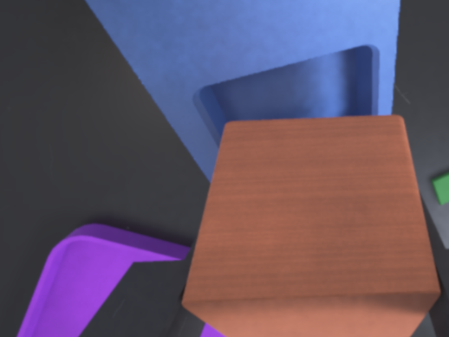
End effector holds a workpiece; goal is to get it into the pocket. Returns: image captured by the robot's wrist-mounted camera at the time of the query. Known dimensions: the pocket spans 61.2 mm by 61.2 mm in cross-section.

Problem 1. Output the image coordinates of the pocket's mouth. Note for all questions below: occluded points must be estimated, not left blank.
(301, 124)
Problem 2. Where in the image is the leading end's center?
(318, 165)
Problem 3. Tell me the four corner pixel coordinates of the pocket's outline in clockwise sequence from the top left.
(194, 93), (374, 46), (373, 145), (244, 185)
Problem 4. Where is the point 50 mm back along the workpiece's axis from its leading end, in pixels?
(318, 319)
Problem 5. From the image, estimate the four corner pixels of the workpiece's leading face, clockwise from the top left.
(222, 120), (404, 113), (388, 198), (256, 203)
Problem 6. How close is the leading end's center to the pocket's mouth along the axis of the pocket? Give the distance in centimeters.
1.47 cm
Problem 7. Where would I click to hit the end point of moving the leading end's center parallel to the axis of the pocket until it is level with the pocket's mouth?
(309, 135)
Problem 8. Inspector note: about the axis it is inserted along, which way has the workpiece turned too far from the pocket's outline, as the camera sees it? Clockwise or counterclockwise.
clockwise
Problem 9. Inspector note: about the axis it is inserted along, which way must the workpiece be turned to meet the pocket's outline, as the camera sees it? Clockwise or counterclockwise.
counterclockwise
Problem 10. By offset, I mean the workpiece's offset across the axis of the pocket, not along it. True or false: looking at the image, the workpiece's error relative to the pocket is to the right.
True
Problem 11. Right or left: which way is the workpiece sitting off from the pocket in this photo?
right
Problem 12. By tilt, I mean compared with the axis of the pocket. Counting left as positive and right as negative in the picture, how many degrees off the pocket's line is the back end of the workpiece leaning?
15.5°
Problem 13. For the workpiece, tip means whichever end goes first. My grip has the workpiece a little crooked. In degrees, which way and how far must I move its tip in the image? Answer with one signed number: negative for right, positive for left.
15.5°
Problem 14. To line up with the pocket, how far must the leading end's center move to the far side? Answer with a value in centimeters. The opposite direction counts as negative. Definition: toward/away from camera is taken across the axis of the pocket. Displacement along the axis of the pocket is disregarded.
-0.90
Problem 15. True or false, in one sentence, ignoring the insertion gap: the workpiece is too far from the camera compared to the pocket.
True, it is too far from the camera.
